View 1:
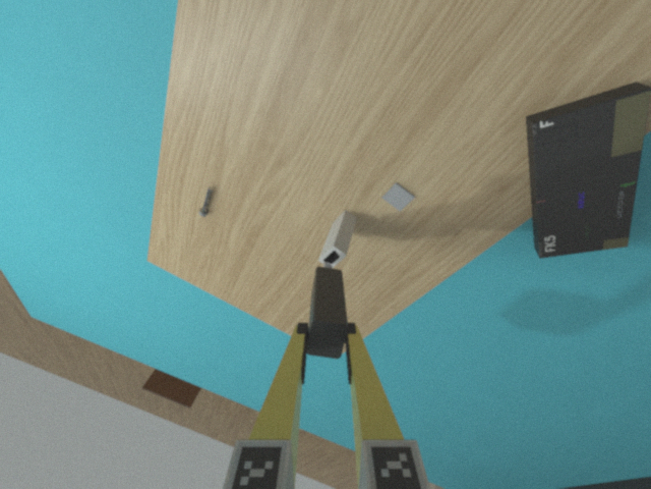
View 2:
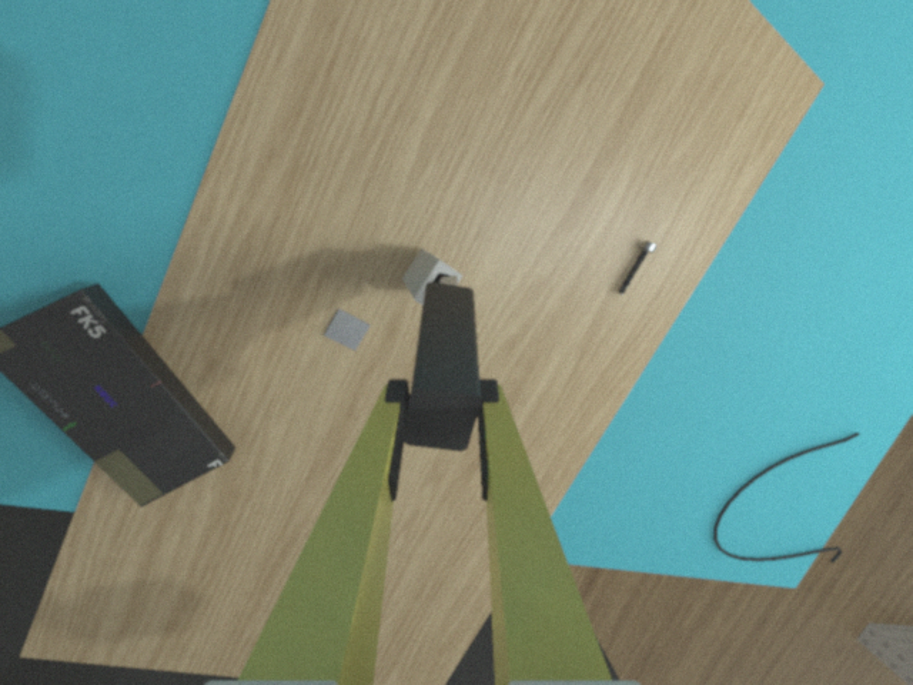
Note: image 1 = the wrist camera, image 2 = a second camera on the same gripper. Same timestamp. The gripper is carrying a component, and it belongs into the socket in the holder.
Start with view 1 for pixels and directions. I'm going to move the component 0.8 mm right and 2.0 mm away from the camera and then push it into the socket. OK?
Not yet. That move goes the wrong way. Swing the component's back end 8.9 deg left and 19.6 deg away from the camera, pivoting on its tip. Turn it 27.2 deg clockwise, as seen from its back end. Shift the component 0.8 mm right and 2.0 mm toward the camera. Then push it straight in.
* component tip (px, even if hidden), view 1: (326, 270)
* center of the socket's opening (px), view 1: (332, 258)
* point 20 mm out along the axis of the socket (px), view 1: (326, 275)
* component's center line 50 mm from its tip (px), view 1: (326, 309)
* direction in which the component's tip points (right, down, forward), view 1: [0.00, -0.38, 0.93]
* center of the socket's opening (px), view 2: (438, 287)
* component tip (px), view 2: (447, 289)
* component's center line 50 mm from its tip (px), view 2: (443, 360)
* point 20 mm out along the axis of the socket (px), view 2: (447, 296)
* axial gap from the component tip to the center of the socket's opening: 13.6 mm
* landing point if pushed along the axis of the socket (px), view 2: (440, 283)
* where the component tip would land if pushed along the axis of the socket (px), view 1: (330, 259)
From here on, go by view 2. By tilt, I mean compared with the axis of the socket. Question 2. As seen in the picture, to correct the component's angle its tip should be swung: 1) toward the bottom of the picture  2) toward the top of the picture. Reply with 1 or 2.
1
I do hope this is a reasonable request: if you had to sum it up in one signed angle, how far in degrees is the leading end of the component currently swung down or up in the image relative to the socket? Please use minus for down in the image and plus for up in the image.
+16.8°
